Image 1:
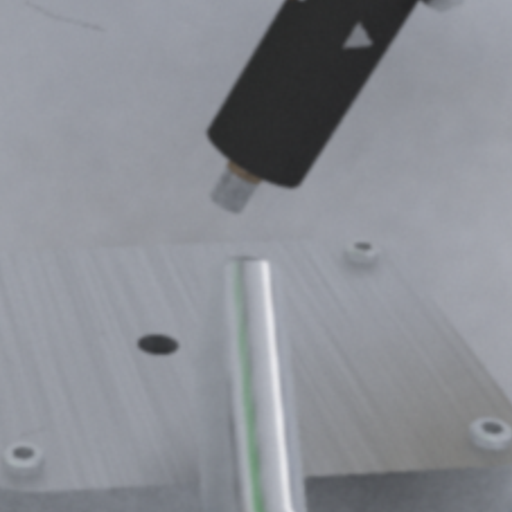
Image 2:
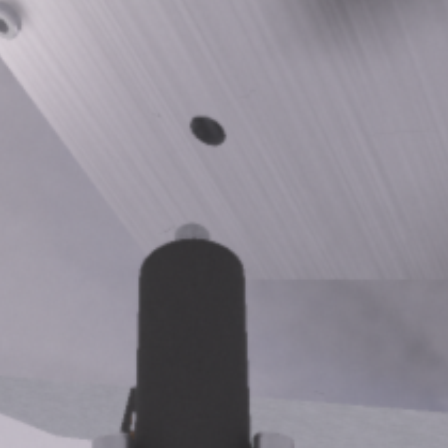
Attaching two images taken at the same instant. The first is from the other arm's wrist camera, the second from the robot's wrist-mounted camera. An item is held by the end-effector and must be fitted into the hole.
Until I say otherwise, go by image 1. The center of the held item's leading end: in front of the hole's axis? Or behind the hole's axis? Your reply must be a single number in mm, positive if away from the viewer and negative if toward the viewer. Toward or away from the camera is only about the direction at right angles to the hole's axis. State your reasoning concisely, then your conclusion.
Image 1: tip at [225, 202], hole at [158, 344]
Image 2: tip at [191, 236], hole at [207, 130]
Let g be the gap along the axis, d the offset away from image 1's camera, and s the offset to the right in image 1
s ≈ 6.4 mm
In image 1 it looks 17.4 mm out along the axis: 0.87 g + 0.49 d - 0.01 s = 17.4
In image 2 it looks 11.4 mm out along the axis: 0.79 g - 0.52 d - 0.33 s = 11.4
Solving: g = 18.7 mm, d = 2.4 mm
=> 2.4
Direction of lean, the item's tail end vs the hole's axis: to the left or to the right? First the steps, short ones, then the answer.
Tip at [225, 202]
20 mm back along its center line: [315, 57]
If it were straight, that would be at [242, 40]
The difference has a component of 74.8 px to the right
At about 9.05 px/mm, that's 74.8 / 9.05 = 8.3 mm
Its tail end leans asin(8.3 / 20) = 25° that way, so its tip points to the left
=> Right
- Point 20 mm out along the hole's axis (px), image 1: [171, 196]
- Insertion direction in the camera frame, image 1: [-0.02, 0.85, 0.53]
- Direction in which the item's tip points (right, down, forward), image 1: [-0.43, 0.76, 0.49]
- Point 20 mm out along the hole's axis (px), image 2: [147, 248]
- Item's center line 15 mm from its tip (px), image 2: [192, 332]
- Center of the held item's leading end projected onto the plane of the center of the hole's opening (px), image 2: [248, 123]
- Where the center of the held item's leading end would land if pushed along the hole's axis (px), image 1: [210, 340]
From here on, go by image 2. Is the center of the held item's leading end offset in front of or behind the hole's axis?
In front
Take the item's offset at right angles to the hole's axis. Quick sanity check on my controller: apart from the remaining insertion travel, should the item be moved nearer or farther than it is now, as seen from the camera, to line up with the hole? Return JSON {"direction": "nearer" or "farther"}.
{"direction": "farther"}
